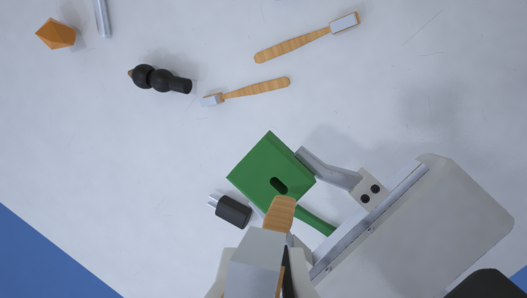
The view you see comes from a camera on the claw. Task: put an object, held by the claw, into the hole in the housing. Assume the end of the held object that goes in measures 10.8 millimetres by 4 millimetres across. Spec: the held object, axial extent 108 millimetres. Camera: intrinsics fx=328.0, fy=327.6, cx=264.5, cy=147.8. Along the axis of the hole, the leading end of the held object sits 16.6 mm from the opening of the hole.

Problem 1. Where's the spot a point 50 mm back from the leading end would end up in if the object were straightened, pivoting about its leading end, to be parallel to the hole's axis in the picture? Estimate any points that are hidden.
[285, 238]
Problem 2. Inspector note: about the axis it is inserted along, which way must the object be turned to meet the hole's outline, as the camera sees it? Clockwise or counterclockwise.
clockwise
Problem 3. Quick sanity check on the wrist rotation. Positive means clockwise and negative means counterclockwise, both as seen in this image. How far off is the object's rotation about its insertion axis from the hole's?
-34°
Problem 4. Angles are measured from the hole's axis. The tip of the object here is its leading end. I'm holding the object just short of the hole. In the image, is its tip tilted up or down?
Down
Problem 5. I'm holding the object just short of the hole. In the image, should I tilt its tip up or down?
Up
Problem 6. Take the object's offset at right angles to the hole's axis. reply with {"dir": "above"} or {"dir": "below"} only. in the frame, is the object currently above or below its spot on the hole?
{"dir": "below"}
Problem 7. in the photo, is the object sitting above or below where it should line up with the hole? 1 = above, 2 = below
2
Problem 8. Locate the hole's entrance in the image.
[279, 185]
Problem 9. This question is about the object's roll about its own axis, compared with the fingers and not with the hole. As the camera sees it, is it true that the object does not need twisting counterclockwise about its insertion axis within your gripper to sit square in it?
No
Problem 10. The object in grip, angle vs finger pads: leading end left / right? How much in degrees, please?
Right, 8°
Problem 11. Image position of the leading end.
[285, 198]
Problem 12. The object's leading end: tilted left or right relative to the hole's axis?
Right
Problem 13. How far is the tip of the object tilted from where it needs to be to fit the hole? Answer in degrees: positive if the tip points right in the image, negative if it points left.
+4°
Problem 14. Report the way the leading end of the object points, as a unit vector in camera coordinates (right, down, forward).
[0.13, -0.06, 0.99]
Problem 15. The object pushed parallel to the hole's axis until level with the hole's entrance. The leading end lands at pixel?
[285, 190]
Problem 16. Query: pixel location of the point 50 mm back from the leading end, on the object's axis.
[275, 229]
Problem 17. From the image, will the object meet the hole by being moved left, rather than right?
Yes
